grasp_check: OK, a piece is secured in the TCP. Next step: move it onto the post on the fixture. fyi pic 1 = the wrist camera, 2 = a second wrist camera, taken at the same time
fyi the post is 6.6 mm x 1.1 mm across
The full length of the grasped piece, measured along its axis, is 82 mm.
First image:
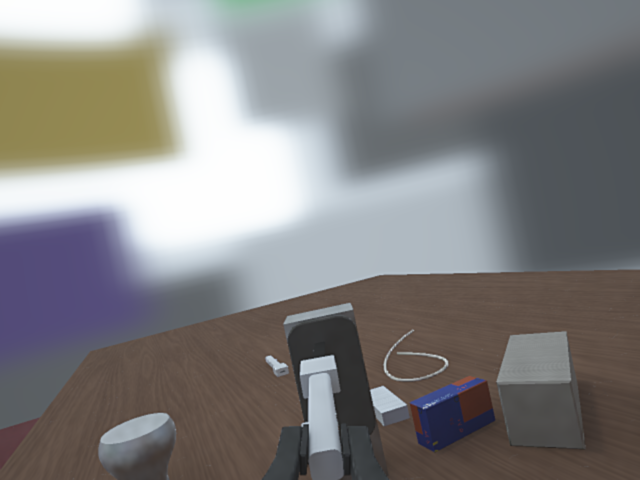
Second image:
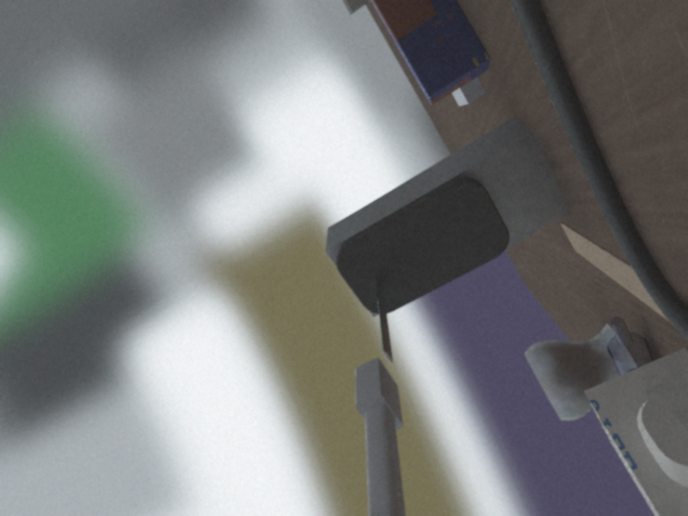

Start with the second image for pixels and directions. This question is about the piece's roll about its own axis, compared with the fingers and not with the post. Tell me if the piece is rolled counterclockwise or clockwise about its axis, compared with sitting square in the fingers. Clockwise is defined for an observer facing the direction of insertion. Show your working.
Across its leading end, its midline runs from (365, 382) to (388, 371)
Square in the fingers, that would run from (364, 380) to (389, 373)
So it's rolled about 10° counterclockwise
Answer: Counterclockwise
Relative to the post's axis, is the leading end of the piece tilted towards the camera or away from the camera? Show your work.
Leading end at (376, 377)
50 mm back along its center line: (385, 496)
If it were straight, that would be at (386, 501)
The difference has a component of 4.6 px towards the camera
At about 2.52 px/mm, that's 4.6 / 2.52 = 1.8 mm
Its rear end leans asin(1.8 / 50) = 2° that way, so its leading end points away from the camera
Answer: Away
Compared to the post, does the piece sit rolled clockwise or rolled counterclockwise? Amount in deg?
Clockwise, 2 degrees
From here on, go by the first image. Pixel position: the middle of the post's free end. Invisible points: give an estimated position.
(318, 372)
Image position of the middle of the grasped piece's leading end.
(319, 368)
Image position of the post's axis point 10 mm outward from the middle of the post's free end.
(318, 379)
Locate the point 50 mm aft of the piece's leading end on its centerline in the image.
(322, 414)
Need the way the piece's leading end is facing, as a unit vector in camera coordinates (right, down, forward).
[-0.03, -0.01, 1.00]
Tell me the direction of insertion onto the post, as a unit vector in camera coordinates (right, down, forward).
[0.00, 0.00, 1.00]
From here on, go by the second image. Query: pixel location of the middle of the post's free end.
(388, 357)
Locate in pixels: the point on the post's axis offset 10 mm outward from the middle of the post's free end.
(390, 375)
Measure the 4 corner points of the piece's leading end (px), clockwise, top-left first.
(354, 367), (378, 356), (398, 386), (375, 397)
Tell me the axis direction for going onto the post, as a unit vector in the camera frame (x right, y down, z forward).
[0.01, -0.45, 0.89]
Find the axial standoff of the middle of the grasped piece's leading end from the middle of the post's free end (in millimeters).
9.5 mm
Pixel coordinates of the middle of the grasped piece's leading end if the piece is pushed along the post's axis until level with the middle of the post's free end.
(375, 360)
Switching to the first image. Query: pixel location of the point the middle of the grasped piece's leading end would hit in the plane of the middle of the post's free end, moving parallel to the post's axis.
(319, 362)
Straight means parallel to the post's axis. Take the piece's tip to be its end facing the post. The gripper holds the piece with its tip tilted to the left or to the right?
The tip is tilted to the left.
